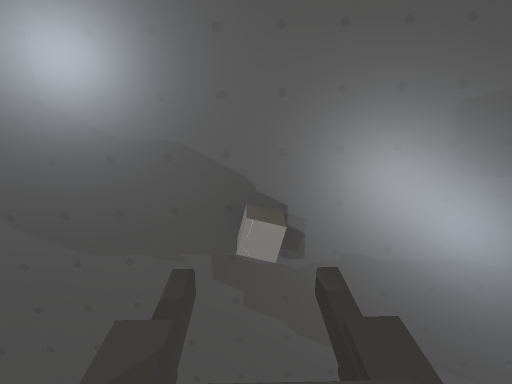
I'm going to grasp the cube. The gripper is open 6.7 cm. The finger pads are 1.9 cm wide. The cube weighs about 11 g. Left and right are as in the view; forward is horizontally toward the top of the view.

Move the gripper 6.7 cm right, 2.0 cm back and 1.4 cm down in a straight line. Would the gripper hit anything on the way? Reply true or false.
false
